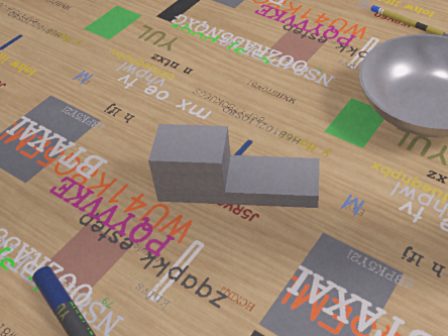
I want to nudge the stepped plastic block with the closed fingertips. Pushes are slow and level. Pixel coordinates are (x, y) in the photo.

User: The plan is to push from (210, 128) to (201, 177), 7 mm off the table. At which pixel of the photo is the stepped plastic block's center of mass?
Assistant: (216, 169)

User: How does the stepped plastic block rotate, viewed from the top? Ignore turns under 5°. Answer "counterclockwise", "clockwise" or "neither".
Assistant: counterclockwise
